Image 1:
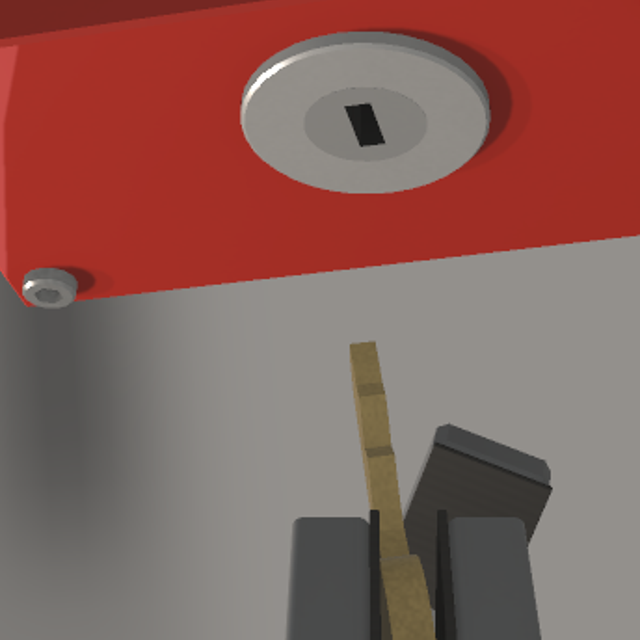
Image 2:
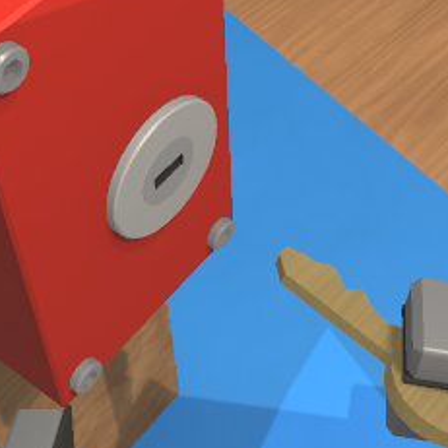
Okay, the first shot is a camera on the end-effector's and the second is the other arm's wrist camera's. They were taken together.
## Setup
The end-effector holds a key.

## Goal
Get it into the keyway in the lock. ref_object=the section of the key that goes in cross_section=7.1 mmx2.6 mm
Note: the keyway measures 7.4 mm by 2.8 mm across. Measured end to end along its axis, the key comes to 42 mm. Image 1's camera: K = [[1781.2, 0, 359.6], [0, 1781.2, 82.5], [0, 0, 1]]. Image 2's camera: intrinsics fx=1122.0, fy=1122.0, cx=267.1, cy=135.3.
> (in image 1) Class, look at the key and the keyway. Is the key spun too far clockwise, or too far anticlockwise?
clockwise
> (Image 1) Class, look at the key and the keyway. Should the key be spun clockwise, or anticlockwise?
anticlockwise
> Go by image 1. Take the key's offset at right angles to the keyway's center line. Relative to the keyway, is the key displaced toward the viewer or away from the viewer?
Away from the viewer
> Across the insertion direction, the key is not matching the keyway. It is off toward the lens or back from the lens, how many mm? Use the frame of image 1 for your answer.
Back from the lens, 2.8 mm.
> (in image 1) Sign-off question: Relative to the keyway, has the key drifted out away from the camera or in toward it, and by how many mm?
Out away from the camera, 2.8 mm
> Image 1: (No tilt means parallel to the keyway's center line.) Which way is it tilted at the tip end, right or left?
left
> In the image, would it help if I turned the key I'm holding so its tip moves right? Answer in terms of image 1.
Yes
